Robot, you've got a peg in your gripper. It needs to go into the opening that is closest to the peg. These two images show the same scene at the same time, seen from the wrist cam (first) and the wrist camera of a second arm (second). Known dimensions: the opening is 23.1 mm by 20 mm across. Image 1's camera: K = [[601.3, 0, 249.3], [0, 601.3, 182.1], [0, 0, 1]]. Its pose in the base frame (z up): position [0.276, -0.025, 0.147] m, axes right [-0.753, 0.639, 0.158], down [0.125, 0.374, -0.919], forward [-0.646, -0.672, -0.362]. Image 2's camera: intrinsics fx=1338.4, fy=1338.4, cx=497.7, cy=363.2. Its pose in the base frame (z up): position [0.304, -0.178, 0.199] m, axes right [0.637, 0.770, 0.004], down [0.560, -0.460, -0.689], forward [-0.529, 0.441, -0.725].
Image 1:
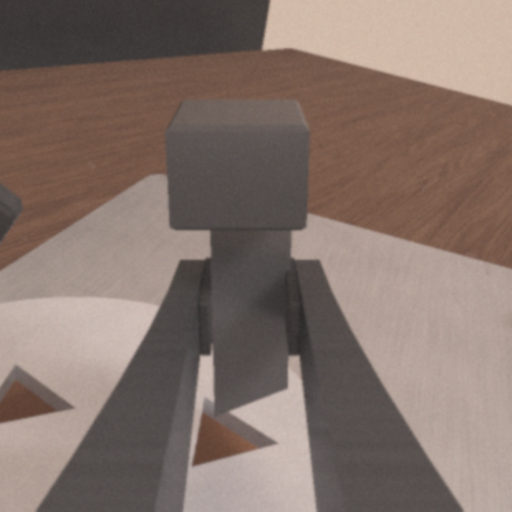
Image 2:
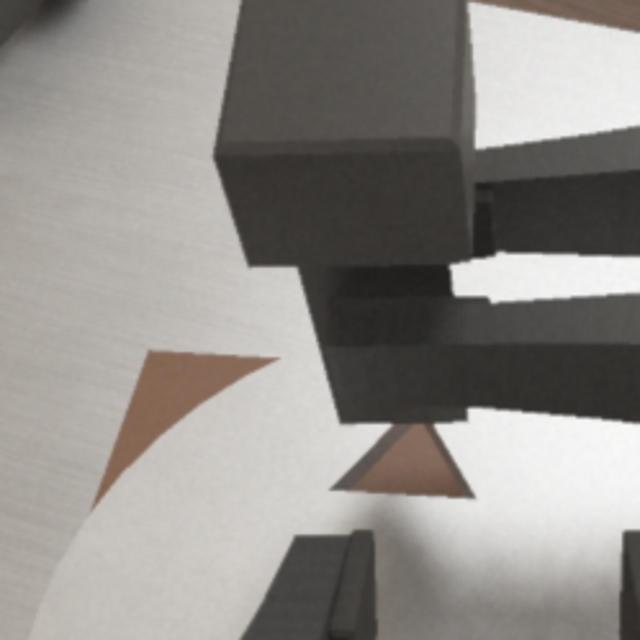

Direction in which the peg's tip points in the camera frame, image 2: [0.05, 0.57, 0.82]
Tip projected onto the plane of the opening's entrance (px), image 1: [231, 435]
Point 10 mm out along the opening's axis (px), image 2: [405, 418]
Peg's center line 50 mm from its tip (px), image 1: [239, 188]
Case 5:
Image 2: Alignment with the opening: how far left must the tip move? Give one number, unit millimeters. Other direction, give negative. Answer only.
0
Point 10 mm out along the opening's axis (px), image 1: [231, 401]
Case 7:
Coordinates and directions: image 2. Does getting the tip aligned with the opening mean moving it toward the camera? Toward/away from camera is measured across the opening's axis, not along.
Yes
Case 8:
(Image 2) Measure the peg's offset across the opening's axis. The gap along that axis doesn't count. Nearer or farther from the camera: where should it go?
nearer
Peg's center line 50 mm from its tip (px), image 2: [363, 162]
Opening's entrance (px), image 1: [225, 434]
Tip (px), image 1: [240, 390]
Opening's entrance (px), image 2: [408, 461]
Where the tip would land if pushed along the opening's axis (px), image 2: [410, 453]
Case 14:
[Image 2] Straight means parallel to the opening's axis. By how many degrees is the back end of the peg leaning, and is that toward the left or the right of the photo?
4°, toward the left.
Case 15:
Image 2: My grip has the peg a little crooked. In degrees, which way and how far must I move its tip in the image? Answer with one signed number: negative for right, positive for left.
4°
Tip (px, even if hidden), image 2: [406, 394]
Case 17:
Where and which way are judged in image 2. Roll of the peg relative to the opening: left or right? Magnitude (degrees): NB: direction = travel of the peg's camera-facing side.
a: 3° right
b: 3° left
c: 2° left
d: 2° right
a
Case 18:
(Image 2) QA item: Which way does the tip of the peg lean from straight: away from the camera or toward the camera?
The tip leans 9° away from the camera.
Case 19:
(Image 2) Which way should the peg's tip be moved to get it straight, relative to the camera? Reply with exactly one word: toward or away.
toward
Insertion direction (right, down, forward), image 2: [0.00, 0.69, 0.73]
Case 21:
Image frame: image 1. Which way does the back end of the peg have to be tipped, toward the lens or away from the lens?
Toward the lens
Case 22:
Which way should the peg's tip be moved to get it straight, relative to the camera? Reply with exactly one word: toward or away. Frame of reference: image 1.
away
